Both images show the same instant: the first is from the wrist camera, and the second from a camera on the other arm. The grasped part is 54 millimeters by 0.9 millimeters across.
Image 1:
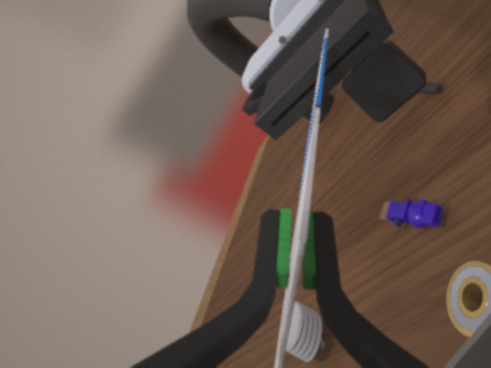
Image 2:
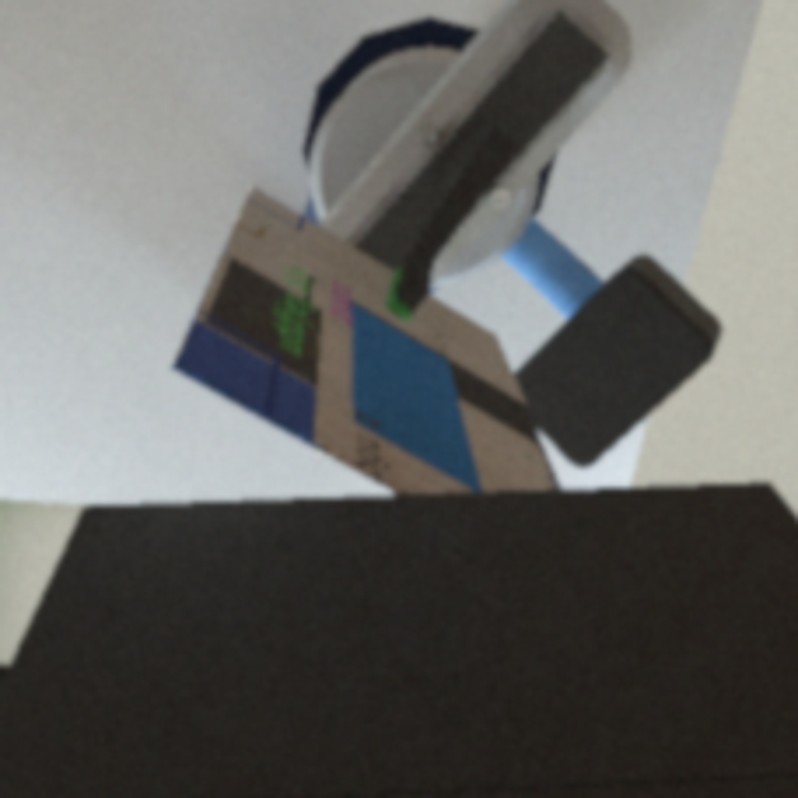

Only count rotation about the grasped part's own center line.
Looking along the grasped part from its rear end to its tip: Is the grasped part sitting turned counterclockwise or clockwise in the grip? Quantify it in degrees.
clockwise, 6 deg

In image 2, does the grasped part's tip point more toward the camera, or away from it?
toward

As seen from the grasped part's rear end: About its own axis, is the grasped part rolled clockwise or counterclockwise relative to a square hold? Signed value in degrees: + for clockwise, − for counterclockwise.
6

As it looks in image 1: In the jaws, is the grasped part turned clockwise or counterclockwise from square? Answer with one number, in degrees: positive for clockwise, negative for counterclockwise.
6
